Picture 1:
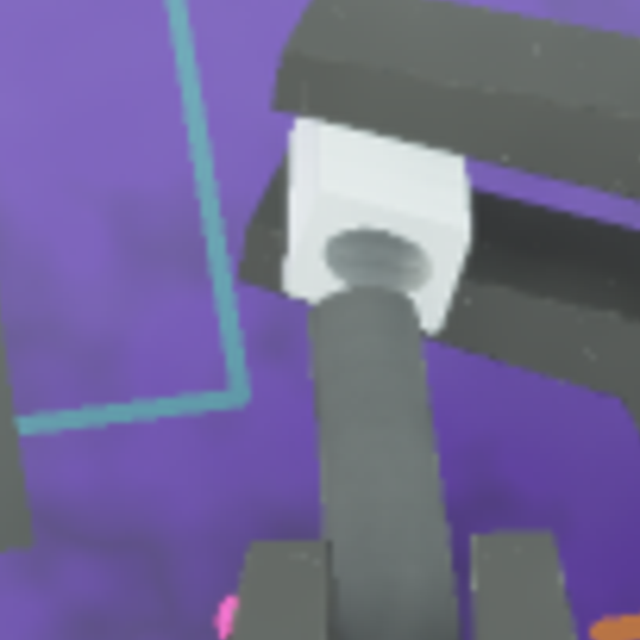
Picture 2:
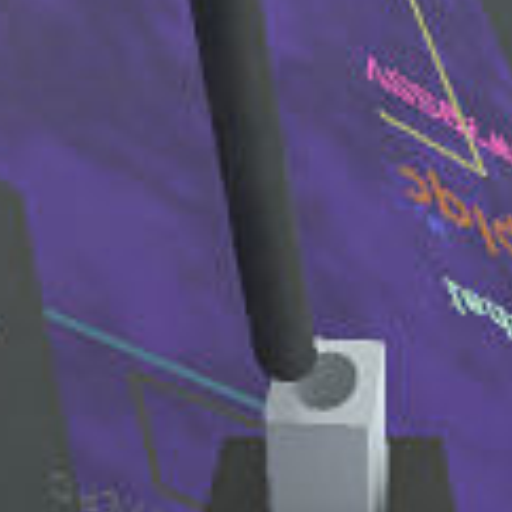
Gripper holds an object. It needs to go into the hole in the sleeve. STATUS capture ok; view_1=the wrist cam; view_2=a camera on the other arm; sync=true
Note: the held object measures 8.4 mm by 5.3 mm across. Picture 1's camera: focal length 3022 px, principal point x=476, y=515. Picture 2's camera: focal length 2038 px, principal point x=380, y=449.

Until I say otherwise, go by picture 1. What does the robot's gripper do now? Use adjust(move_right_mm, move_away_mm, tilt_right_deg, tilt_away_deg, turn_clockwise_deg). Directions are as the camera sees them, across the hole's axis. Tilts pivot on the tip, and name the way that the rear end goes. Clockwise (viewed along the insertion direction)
adjust(1.2, -3.2, -3, -6, 19)
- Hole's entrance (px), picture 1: x=378, y=262
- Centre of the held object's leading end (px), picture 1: x=363, y=315
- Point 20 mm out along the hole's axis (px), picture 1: x=380, y=381
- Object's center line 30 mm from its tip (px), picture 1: x=387, y=543
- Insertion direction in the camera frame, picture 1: [-0.04, -0.50, 0.87]
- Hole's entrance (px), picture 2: x=325, y=380
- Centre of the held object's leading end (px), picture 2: x=285, y=351
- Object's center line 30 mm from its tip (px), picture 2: x=233, y=48
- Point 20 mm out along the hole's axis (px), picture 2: x=317, y=179
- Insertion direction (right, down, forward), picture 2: [0.02, 0.79, 0.62]
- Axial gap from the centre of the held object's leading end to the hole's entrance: 2.7 mm
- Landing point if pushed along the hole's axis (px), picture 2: x=286, y=377
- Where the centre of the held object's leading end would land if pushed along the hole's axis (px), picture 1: x=362, y=299
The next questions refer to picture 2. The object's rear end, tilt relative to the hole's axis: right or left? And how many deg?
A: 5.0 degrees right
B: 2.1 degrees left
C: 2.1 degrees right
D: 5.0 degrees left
D
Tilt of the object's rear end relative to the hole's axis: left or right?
Left
